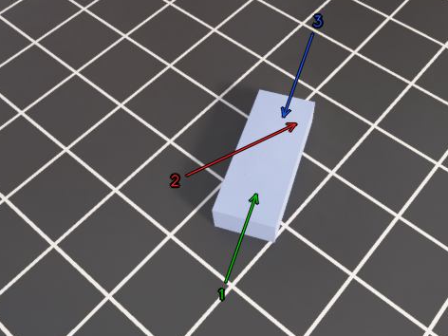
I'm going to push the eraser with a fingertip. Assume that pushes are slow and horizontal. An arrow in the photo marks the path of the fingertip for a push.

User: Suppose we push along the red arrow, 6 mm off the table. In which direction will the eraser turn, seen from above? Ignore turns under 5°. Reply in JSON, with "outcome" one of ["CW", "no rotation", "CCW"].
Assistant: {"outcome": "CW"}
